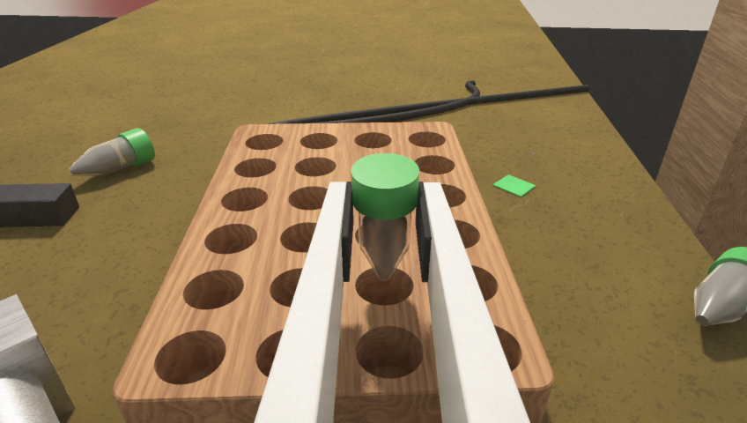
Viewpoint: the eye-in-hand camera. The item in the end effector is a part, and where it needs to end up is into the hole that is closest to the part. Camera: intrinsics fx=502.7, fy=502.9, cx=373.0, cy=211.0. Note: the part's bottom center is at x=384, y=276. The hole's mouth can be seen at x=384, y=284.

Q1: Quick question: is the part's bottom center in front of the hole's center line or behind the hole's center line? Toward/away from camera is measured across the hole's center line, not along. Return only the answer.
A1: behind
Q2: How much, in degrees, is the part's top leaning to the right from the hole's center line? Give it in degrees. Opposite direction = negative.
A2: -0.2
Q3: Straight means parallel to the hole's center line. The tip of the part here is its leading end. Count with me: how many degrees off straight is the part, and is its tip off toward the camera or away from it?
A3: 2.8 degrees, away from the camera.
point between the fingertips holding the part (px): x=384, y=202
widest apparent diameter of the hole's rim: 58 px
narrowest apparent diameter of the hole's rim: 39 px
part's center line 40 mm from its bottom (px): x=385, y=188
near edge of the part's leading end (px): x=384, y=281
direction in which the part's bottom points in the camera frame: [0.01, 0.81, 0.59]
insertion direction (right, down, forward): [0.00, 0.84, 0.55]
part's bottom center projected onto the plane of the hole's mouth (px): x=384, y=282
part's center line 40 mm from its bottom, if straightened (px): x=385, y=185
